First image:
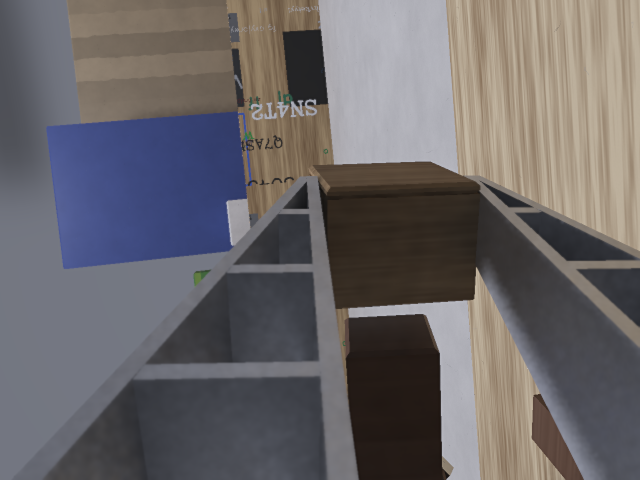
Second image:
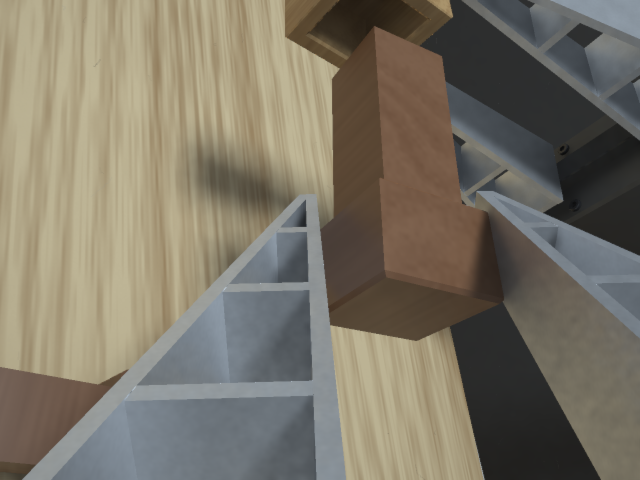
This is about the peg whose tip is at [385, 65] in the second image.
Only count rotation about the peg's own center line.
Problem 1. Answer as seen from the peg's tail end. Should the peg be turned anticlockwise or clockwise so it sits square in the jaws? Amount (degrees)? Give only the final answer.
28° anticlockwise
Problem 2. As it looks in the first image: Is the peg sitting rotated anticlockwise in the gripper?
yes
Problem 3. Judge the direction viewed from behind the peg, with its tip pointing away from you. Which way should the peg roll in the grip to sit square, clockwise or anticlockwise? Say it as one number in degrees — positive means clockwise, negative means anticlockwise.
-28
